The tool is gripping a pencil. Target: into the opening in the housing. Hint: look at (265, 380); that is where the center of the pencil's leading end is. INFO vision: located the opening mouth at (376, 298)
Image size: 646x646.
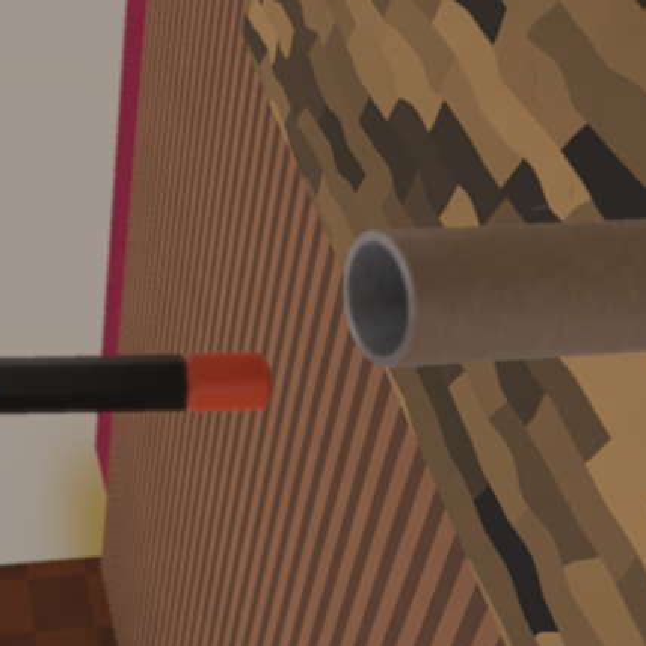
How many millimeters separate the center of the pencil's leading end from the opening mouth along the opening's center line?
12 mm
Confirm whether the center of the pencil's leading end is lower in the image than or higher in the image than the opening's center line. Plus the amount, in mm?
lower, 10 mm
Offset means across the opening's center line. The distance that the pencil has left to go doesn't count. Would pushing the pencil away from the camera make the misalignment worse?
Yes
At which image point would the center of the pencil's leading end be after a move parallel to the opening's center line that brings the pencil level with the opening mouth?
(345, 375)
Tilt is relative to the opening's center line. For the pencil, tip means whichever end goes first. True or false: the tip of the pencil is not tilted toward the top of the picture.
True
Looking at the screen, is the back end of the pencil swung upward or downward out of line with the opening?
upward
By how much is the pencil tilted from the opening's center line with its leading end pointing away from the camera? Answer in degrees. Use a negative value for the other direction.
-5
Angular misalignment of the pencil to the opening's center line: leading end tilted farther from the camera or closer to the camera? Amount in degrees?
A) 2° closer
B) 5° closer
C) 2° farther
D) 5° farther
B
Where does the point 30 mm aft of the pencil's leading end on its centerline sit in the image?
(50, 384)
